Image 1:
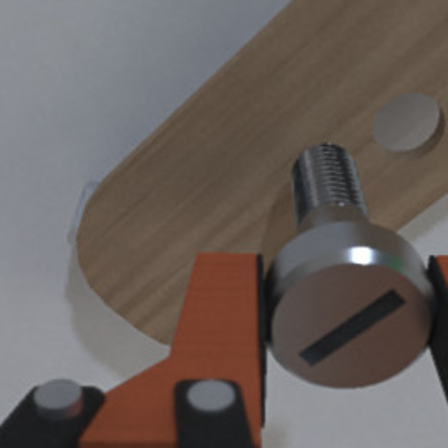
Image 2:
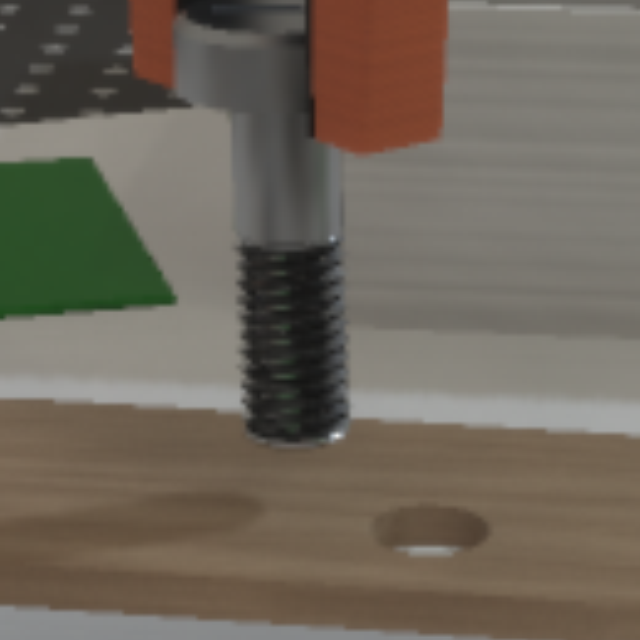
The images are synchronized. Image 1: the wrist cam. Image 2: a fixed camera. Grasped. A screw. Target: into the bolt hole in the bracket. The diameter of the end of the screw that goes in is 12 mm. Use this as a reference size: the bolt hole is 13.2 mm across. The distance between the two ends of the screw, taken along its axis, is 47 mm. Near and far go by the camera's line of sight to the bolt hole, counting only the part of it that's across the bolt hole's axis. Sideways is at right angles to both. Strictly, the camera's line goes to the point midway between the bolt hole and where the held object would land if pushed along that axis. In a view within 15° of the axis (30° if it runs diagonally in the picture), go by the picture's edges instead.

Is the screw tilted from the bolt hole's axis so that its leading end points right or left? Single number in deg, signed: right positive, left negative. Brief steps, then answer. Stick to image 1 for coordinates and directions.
Leading end at x=323, y=172
30 mm back along its center line: x=338, y=260
If it were straight, that would be at x=345, y=258
The difference has a component of 7.1 px left
At about 6.84 px/mm, that's 7.1 / 6.84 = 1.0 mm
Its tail end leans asin(1.0 / 30) = 2° that way, so its leading end points right
Final answer: +2
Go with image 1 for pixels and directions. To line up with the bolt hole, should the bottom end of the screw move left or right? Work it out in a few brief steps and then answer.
Leading end at x=323, y=172, bolt hole at x=409, y=127
Gap along the axis ≈ 7.3 mm
Pushed straight in, it lands at x=319, y=156
Its miss has a component of 93.9 px left
Scale that way ≈ 5.54 px/mm
Offset = 93.9 / 5.54 = 16.9 mm
Final answer: right
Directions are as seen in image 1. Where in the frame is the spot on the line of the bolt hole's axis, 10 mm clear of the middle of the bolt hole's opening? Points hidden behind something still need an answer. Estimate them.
x=420, y=149
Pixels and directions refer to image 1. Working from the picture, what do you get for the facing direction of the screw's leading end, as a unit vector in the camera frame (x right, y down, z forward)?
[0.02, -0.56, 0.83]
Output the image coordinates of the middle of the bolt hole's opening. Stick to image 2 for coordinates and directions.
x=429, y=529
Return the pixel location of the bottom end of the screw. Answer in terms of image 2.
x=297, y=432
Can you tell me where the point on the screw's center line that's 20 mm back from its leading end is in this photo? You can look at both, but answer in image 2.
x=290, y=256
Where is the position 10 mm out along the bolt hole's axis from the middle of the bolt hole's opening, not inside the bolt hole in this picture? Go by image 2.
x=429, y=442
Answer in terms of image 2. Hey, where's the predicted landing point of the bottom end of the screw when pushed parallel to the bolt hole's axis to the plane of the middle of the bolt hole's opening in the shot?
x=297, y=495
